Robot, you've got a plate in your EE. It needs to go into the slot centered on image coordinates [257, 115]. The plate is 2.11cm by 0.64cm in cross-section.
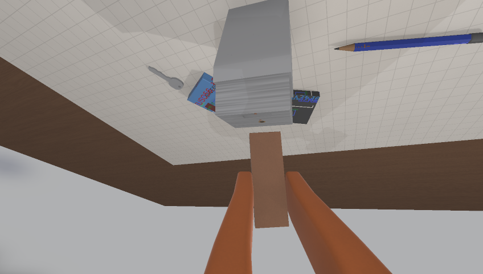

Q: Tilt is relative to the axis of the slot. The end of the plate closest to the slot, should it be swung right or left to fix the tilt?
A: It should be swung right.
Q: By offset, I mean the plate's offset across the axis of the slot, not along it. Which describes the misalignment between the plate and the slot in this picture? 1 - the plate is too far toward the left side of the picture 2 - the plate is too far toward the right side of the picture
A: 2
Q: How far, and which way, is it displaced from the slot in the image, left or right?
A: 4.9 mm right
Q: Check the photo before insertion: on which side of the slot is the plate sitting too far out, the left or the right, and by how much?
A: The right, 4.9 mm
